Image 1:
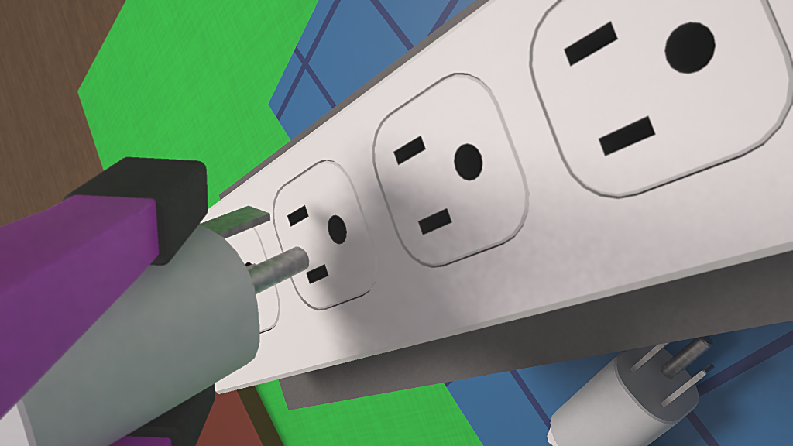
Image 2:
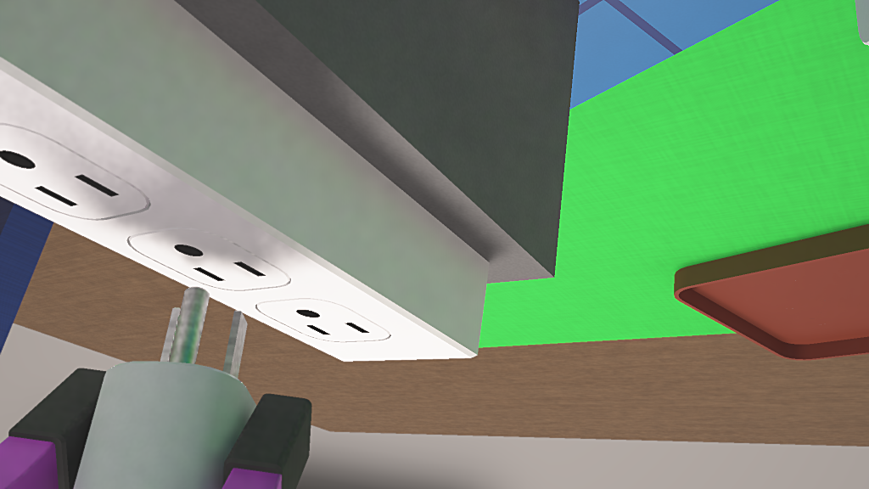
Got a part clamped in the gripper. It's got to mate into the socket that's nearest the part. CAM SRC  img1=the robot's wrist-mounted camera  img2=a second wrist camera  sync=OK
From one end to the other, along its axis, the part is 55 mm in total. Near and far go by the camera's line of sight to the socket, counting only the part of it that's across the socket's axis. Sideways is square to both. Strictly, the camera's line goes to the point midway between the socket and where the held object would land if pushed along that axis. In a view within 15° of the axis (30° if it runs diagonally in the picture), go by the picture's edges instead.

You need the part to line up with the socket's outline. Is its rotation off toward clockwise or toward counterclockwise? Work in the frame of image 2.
It's off toward clockwise.
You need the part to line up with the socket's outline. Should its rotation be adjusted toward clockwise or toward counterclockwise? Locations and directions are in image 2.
It should be adjusted toward counterclockwise.
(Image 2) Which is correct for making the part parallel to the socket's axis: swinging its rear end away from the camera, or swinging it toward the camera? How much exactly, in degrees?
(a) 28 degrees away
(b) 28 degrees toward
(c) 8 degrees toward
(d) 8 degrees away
d
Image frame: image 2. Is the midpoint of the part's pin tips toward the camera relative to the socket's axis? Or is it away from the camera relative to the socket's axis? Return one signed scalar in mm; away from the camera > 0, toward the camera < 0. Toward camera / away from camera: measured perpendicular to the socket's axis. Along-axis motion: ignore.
1
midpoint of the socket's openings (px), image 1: [320, 238]
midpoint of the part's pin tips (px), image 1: [281, 248]
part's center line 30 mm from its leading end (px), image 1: [140, 312]
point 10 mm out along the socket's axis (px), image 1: [279, 248]
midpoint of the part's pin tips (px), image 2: [205, 303]
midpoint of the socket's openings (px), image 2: [210, 262]
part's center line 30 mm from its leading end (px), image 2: [173, 451]
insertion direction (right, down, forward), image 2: [0.15, -0.90, 0.41]
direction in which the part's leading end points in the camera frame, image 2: [0.03, -0.86, 0.51]
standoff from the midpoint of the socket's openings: 9 mm
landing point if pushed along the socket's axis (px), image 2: [216, 265]
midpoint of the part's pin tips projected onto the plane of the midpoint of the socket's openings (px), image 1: [316, 240]
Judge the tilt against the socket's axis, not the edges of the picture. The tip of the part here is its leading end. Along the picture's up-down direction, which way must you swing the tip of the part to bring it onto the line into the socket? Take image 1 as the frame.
Downward
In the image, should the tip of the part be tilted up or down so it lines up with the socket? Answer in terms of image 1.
down
